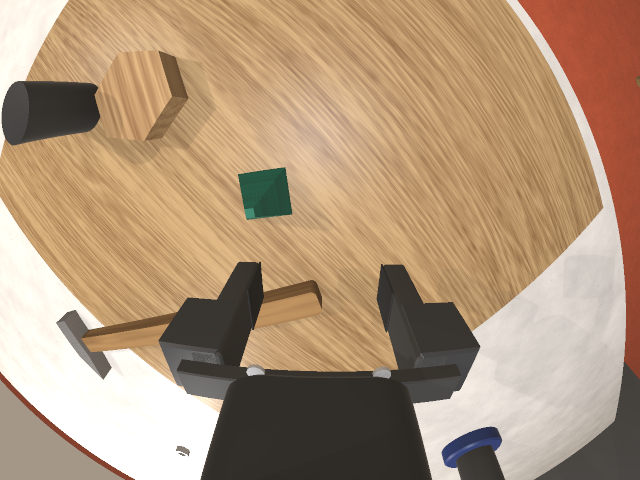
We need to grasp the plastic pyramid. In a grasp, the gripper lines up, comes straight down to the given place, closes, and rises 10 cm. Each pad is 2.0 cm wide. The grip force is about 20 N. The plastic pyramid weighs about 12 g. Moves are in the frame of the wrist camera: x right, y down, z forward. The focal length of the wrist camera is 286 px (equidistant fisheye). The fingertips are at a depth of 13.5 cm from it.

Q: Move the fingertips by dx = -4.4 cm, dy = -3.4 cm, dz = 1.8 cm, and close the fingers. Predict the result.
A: It's held firmly, and lifts cleanly.

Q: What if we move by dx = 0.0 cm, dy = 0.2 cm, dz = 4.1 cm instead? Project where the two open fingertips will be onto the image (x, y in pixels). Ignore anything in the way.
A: (275, 274) and (365, 276)

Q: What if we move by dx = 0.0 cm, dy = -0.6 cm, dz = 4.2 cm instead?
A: (275, 261) and (365, 262)

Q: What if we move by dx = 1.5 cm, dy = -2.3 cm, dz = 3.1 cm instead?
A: (298, 233) and (392, 234)

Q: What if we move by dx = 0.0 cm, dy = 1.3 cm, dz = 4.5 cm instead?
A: (276, 289) and (364, 291)

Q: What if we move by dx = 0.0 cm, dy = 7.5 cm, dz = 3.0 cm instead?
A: (276, 387) and (364, 388)

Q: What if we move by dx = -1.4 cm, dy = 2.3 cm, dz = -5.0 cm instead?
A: (197, 363) and (364, 373)

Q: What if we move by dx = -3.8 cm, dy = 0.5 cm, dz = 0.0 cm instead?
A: (191, 287) and (300, 293)

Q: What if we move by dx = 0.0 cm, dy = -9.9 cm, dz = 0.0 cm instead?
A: (267, 88) and (373, 89)
